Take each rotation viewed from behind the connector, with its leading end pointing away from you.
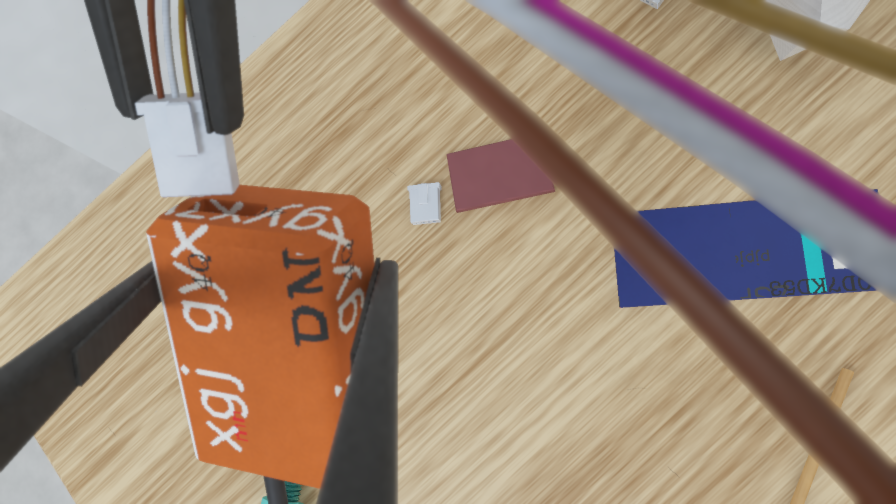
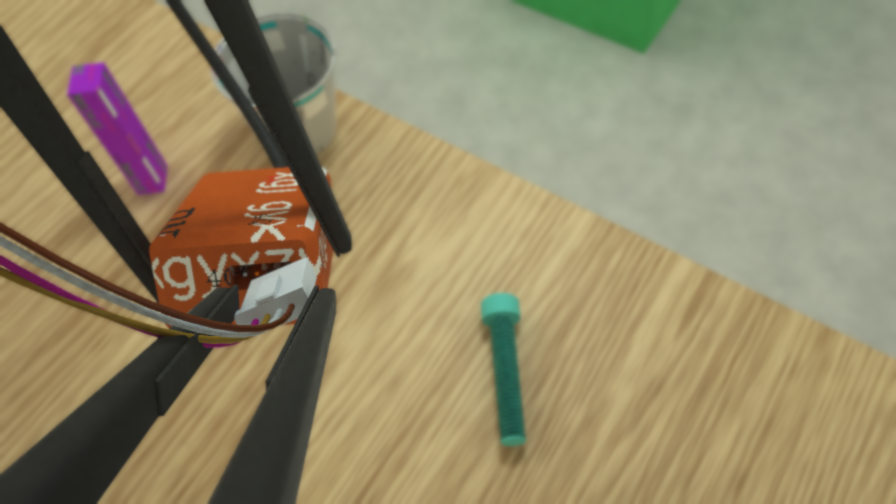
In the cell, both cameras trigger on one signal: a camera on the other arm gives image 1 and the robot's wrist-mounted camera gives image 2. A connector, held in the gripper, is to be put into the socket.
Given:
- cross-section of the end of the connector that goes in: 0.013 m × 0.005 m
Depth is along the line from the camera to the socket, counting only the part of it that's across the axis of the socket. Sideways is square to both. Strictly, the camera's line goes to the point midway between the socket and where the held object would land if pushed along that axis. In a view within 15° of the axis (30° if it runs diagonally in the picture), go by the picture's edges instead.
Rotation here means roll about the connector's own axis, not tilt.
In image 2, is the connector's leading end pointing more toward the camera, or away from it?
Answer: Away
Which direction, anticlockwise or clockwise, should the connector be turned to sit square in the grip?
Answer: Clockwise
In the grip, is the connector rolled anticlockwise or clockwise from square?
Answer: Anticlockwise
